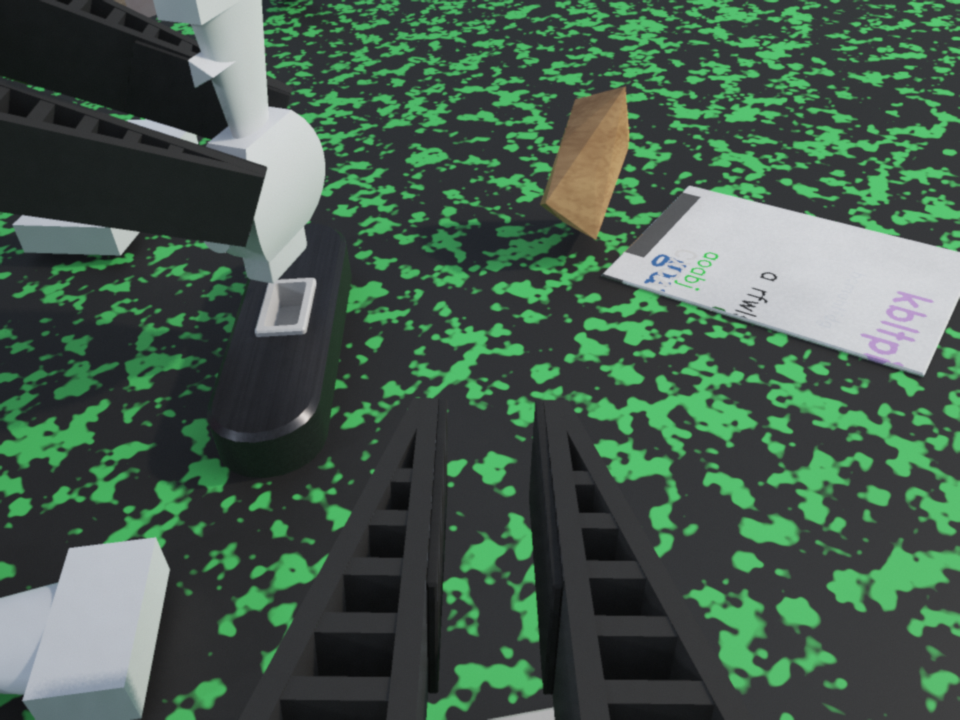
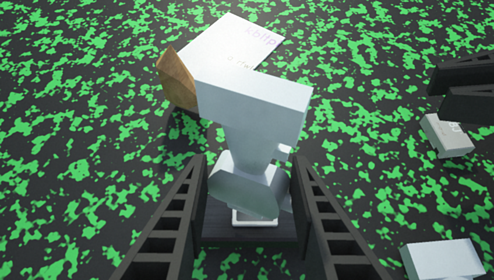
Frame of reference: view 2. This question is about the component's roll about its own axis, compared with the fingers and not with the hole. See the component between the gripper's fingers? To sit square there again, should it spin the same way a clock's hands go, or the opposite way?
It should spin the opposite way to a clock's hands, by 21°.
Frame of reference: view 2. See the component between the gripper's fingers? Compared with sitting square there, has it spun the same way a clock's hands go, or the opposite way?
It has spun the same way as a clock's hands, by 21°.
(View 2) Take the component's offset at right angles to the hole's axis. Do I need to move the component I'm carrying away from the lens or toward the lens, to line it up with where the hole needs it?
I need to move it away from the lens.
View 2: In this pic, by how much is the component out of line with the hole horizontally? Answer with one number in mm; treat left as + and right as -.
+3.6 mm
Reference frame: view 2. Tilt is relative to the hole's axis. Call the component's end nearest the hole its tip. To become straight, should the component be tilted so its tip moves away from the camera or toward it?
It should be tilted so its tip moves away from the camera.
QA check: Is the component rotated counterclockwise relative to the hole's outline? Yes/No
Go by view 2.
No
